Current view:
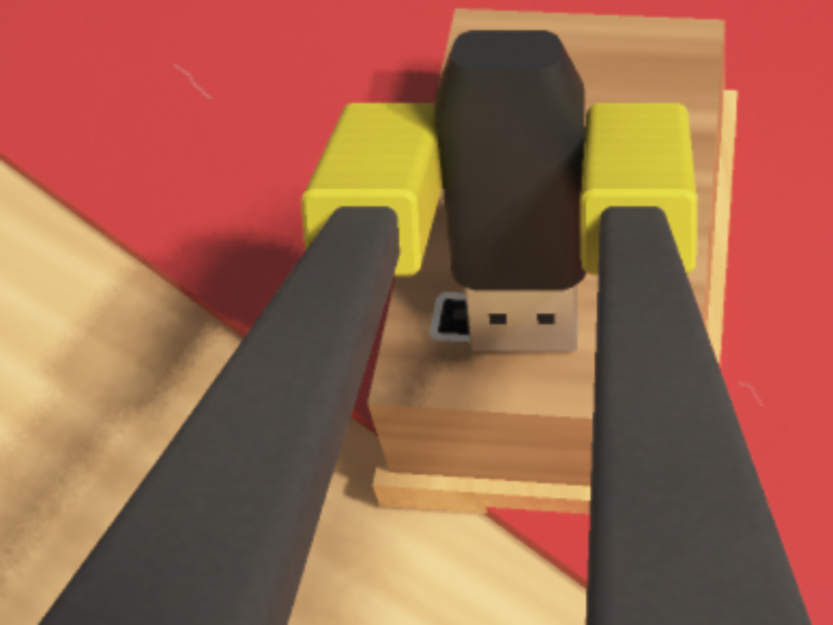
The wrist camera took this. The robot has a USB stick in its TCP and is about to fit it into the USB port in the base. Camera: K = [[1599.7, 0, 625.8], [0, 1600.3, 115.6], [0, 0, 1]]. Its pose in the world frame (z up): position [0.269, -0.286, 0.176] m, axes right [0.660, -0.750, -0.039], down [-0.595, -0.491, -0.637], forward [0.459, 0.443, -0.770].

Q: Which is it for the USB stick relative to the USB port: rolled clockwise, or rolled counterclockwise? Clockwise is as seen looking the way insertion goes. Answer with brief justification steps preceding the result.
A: Across its tip, its midline runs from [472, 337] to [578, 337]
Matched to the USB port, that would run from [472, 333] to [577, 340]
So it's rolled about 6° counterclockwise
Final answer: Counterclockwise
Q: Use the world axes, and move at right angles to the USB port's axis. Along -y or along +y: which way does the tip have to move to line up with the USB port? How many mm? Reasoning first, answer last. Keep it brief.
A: Move right ≈ -3.2 mm, along [0.79, -0.61, 0.00]
Move to the far side ≈ 3.6 mm, along [0.61, 0.79, 0.00]
y: -3.2 × -0.61 + 3.6 × 0.79 = 4.8 mm
Final answer: +y, 4.8 mm
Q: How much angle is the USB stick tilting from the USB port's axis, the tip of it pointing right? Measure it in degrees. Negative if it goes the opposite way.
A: -4
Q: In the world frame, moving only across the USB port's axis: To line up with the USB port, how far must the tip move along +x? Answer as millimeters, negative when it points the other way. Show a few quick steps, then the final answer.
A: Move right ≈ -3.2 mm, along [0.79, -0.61, 0.00]
Move to the far side ≈ 3.6 mm, along [0.61, 0.79, 0.00]
x: -3.2 × 0.79 + 3.6 × 0.61 = -0.3 mm
Final answer: -0.3
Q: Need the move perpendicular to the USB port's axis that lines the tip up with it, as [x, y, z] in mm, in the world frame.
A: [-0.4, 4.8, 0.0]
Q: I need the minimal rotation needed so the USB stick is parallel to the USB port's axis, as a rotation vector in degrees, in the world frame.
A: [4, -8, 0]
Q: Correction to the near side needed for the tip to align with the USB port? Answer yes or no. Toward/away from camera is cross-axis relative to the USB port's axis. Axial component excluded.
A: No
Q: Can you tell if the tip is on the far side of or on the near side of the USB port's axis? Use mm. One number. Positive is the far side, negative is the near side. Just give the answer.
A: -3.6
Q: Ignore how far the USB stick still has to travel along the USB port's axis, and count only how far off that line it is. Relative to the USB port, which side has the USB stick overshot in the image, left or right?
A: Right
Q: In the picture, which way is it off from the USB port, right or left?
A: right
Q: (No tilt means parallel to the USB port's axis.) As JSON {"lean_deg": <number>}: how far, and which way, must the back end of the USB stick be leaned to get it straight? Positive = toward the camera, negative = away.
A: {"lean_deg": 8}
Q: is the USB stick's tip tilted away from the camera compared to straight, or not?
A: no
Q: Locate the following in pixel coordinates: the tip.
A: [525, 337]
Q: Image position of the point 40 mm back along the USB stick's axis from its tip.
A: [507, 65]
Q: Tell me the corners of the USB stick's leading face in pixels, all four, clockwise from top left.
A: [473, 321], [578, 321], [577, 352], [470, 352]
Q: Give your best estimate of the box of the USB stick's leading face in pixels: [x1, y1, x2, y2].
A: [470, 321, 578, 352]
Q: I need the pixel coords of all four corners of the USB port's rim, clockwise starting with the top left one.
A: [443, 298], [548, 304], [543, 339], [437, 333]
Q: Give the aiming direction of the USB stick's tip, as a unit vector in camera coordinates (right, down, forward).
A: [0.00, 0.75, 0.66]
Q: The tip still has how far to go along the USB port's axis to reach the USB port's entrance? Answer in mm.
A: 0.7 mm
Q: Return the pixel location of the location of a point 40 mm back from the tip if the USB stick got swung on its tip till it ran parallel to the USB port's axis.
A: [487, 111]
